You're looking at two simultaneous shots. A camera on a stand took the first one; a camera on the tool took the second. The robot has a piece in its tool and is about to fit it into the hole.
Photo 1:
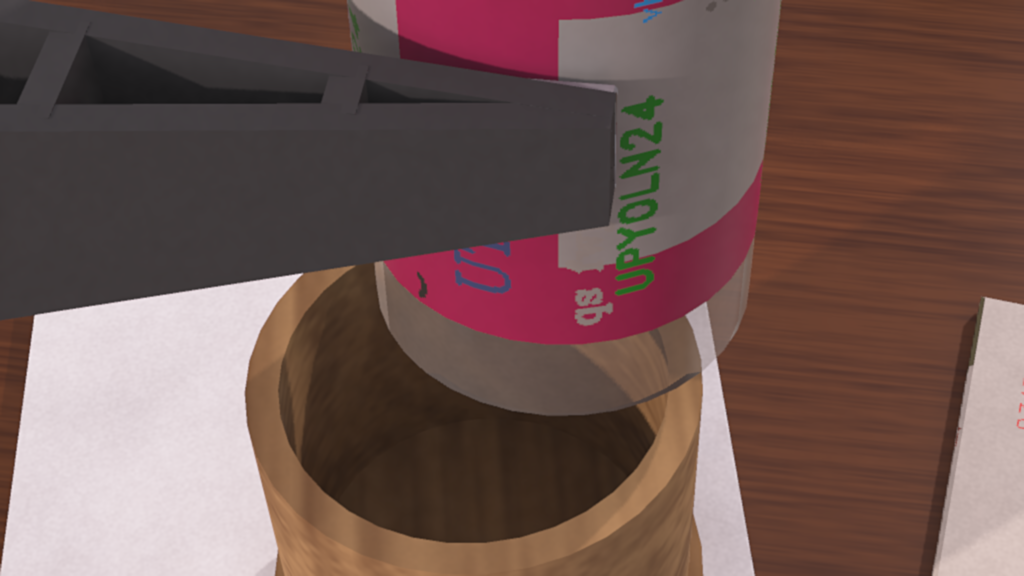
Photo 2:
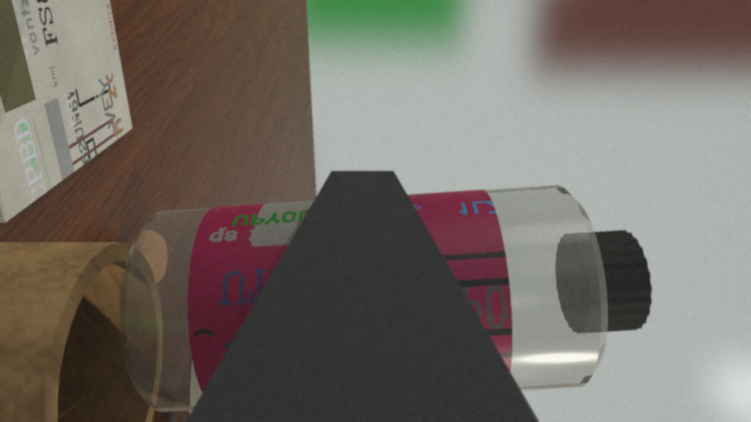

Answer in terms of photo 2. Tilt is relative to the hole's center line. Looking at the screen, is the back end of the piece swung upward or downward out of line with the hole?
upward

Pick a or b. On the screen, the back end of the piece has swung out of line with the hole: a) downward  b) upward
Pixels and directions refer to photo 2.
b

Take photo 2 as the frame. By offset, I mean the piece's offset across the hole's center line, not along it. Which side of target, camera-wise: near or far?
Far.

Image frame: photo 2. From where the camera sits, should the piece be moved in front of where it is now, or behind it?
in front

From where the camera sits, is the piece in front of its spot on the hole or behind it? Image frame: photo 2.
behind

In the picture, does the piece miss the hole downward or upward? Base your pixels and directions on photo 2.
It misses upward in the picture.

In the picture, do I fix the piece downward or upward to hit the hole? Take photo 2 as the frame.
Fix it downward in the picture.

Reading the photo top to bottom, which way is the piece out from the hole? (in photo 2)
Toward the top

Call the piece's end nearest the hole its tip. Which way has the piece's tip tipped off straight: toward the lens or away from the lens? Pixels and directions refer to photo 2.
Away from the lens, by 2.9°.

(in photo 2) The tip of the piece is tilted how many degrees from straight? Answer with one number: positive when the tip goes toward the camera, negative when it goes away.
-2.9°
